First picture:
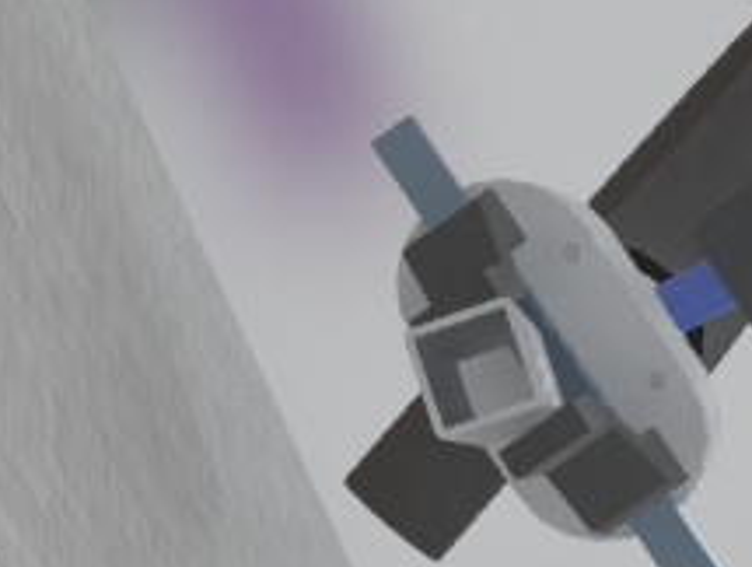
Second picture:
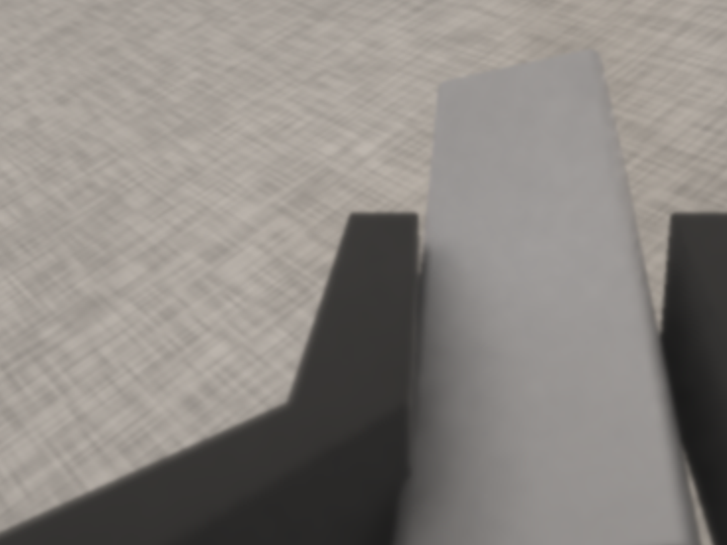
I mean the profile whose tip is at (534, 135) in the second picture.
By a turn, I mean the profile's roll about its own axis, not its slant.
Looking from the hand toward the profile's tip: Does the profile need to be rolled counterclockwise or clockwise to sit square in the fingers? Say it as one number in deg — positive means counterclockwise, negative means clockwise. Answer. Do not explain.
-15
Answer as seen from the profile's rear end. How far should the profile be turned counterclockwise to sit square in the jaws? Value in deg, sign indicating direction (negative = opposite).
-15
